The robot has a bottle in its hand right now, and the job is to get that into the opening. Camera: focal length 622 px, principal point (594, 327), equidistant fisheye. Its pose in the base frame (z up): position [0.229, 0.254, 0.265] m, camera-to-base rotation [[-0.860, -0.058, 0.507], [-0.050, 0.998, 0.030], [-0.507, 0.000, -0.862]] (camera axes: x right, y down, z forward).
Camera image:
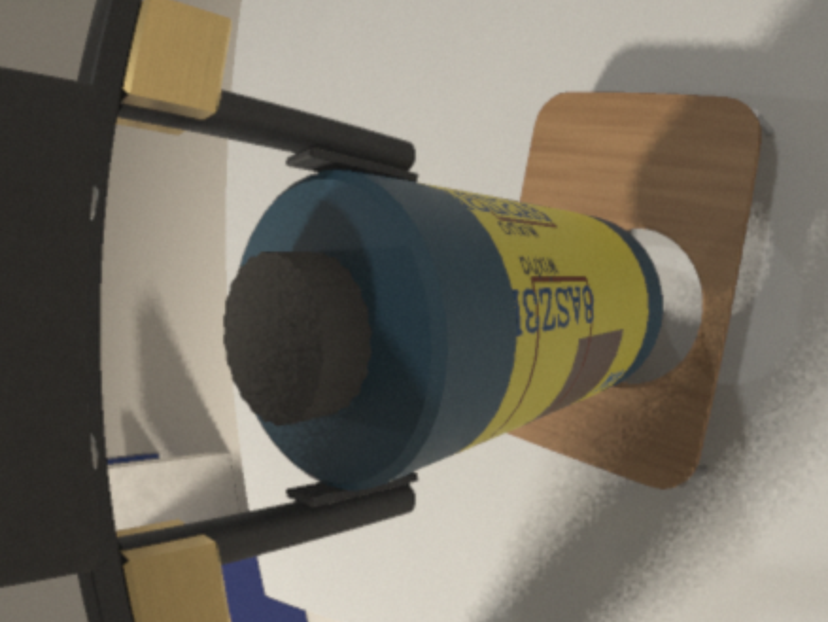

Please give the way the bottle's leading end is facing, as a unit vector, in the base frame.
[0.12, -0.07, -0.99]
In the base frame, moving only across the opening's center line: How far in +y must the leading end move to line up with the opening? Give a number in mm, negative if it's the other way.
-0.4
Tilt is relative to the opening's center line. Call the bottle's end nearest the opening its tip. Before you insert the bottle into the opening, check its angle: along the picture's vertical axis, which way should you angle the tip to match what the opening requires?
Down
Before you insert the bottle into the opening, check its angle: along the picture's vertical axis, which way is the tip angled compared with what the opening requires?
Up
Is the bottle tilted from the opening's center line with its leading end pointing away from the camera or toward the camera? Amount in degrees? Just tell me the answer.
away, 7 deg
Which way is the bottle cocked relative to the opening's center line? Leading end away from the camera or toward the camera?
away
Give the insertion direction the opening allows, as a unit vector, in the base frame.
[0.00, 0.00, -1.00]
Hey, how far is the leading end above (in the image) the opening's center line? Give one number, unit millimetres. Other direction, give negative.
-0.4
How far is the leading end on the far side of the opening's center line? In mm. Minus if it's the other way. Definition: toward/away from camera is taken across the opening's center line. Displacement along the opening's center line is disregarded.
-0.2
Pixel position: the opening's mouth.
(626, 305)
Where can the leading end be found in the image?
(580, 303)
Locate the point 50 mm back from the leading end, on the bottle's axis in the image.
(510, 311)
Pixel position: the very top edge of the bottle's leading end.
(583, 221)
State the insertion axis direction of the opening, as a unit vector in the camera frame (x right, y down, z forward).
[0.51, 0.00, 0.86]
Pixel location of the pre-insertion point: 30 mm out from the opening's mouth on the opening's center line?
(590, 303)
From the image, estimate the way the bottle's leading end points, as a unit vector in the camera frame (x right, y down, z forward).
[0.40, -0.08, 0.91]
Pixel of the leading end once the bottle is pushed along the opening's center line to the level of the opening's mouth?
(627, 306)
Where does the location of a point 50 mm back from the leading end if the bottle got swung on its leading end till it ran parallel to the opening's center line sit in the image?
(494, 298)
